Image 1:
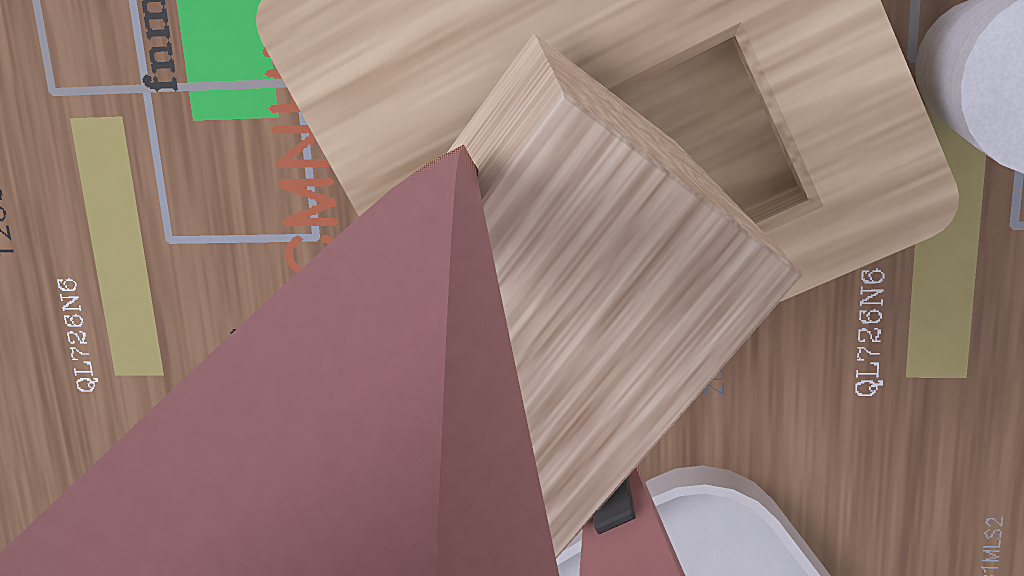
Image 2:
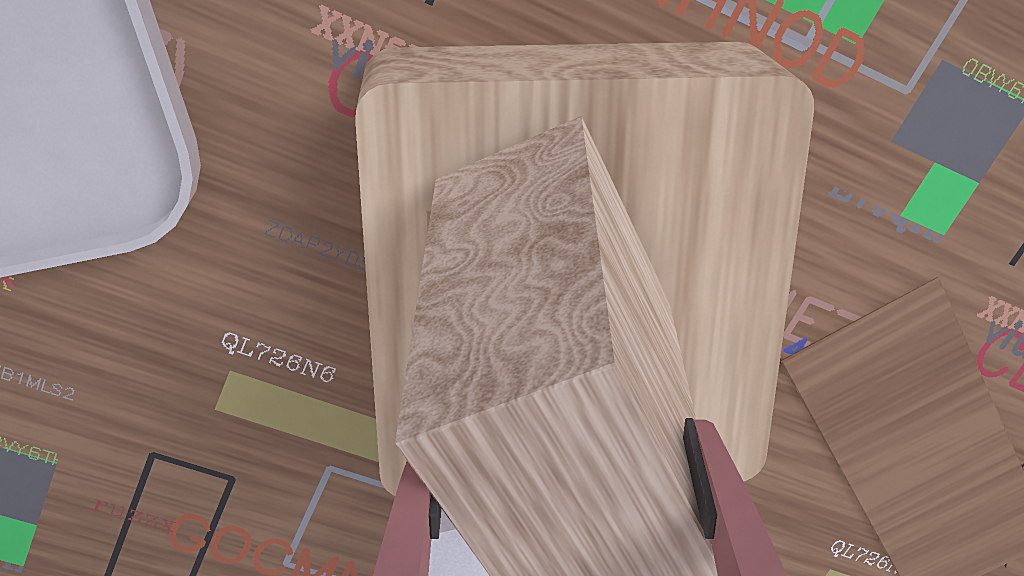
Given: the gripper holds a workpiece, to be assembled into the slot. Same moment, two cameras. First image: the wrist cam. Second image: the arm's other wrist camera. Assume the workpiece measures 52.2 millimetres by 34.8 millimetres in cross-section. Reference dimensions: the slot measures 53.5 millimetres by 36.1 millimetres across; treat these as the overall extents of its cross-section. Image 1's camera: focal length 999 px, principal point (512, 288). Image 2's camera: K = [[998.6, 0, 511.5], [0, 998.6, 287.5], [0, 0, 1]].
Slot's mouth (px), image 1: (649, 179)
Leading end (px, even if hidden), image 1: (524, 194)
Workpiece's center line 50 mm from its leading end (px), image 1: (533, 268)
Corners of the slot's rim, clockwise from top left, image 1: (492, 158), (735, 36), (810, 201), (570, 309)
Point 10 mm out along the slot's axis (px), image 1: (649, 189)
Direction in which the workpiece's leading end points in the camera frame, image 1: [-0.02, -0.32, 0.95]
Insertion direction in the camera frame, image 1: [0.13, -0.29, 0.95]
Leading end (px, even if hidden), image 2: (556, 241)
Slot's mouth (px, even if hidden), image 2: (513, 318)
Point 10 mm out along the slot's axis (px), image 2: (516, 338)
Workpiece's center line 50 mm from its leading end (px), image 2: (565, 376)
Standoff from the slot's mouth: 6.7 mm
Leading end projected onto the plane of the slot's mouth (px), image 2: (553, 230)
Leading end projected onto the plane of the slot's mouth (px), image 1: (528, 187)
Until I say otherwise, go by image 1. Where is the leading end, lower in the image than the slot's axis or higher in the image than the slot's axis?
Lower
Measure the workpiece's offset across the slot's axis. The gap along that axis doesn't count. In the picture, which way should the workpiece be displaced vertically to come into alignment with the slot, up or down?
Up
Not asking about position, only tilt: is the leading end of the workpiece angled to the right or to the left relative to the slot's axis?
Left
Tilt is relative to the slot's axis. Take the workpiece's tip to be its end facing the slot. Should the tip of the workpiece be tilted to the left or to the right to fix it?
The tip should be tilted to the right.
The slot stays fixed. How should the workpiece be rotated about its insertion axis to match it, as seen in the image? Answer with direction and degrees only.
clockwise 26 degrees
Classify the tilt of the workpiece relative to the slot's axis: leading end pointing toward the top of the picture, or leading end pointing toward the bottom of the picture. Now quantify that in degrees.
Up, 1 degree
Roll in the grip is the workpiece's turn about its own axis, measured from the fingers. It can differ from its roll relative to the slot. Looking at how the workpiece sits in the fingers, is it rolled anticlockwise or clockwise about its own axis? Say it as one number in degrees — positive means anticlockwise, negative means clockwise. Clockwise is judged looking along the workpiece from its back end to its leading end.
26
